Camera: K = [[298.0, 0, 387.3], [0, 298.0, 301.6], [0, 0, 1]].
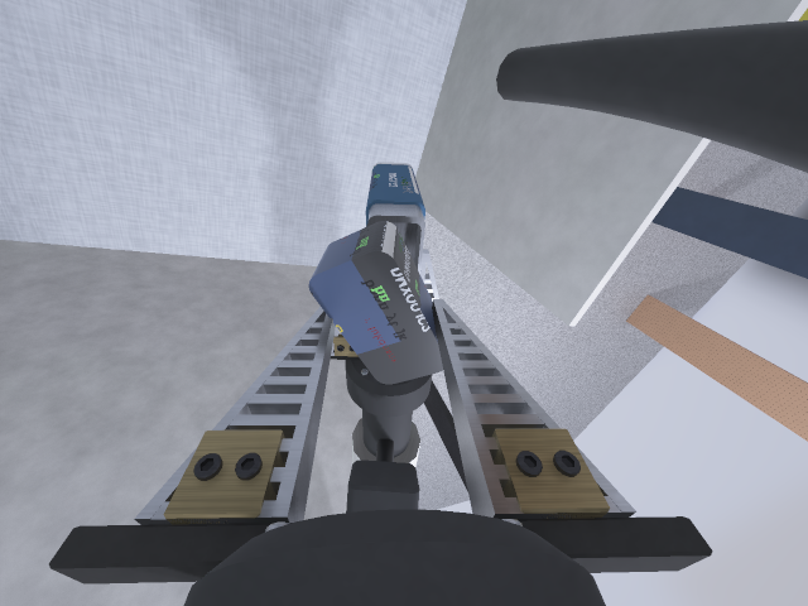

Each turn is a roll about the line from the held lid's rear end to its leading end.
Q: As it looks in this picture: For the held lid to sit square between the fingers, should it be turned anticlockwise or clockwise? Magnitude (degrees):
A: Clockwise, 27 degrees

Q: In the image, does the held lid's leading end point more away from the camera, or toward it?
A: Away
